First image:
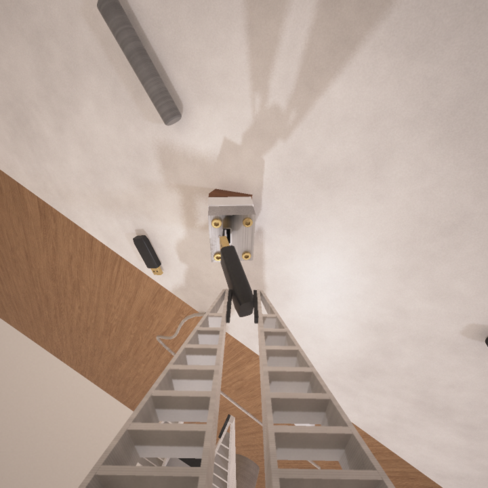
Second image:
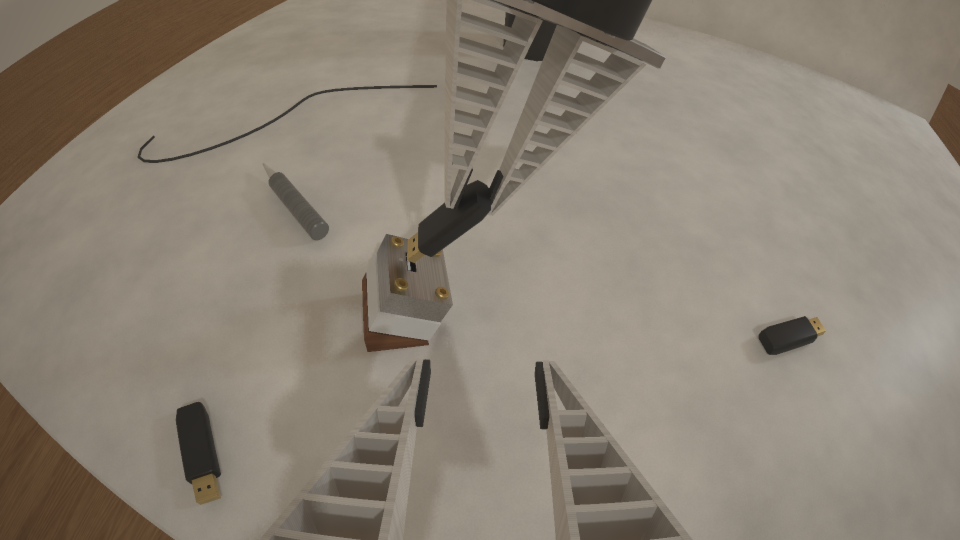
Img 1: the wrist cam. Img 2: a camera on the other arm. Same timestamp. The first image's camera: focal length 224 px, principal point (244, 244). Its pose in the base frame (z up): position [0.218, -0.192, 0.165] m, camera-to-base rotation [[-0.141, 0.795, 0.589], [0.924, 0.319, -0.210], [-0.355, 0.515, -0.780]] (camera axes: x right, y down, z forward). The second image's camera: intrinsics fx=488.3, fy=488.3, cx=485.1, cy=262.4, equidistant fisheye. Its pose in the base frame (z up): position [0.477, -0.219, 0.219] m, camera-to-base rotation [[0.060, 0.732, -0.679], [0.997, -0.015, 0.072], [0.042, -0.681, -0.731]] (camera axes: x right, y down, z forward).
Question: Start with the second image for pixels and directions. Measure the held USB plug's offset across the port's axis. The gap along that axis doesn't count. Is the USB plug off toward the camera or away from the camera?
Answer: toward the camera
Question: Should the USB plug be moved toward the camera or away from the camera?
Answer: away from the camera
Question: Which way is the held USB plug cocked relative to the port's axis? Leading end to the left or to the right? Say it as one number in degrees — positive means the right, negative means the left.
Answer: -16
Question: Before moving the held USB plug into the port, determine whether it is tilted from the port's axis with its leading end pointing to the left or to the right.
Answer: left
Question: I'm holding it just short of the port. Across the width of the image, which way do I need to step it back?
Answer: To the right.
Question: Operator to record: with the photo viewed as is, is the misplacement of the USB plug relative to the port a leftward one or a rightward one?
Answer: Leftward
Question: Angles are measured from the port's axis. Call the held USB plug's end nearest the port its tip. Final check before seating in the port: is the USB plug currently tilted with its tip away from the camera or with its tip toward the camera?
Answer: It is tilted with its tip 5° away from the camera.
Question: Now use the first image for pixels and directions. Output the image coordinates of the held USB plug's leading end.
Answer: (222, 242)
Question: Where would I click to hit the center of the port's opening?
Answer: (226, 236)
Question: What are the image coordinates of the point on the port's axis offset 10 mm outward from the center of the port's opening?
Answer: (227, 244)
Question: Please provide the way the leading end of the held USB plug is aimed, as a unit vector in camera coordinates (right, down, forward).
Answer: [-0.30, -0.69, 0.66]
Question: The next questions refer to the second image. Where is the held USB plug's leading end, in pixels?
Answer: (410, 251)
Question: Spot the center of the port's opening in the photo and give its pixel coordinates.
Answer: (410, 262)
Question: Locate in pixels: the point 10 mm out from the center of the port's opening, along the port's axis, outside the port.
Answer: (418, 248)
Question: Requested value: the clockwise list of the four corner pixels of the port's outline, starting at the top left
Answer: (405, 252), (414, 254), (416, 272), (407, 270)
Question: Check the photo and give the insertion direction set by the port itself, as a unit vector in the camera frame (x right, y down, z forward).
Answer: [-0.47, 0.66, 0.59]
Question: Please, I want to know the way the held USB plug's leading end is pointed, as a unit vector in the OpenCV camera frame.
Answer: [-0.68, 0.44, 0.59]
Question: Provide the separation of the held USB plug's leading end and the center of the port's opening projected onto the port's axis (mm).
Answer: 7.2
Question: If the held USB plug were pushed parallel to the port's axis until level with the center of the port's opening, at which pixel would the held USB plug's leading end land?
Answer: (405, 261)
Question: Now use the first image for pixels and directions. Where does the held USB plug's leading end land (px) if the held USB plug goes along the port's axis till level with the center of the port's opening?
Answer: (222, 236)
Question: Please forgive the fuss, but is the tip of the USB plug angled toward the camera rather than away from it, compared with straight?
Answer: Yes
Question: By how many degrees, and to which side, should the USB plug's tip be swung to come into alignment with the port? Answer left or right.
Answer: 12 degrees, right
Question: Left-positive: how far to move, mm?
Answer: -3.1 mm
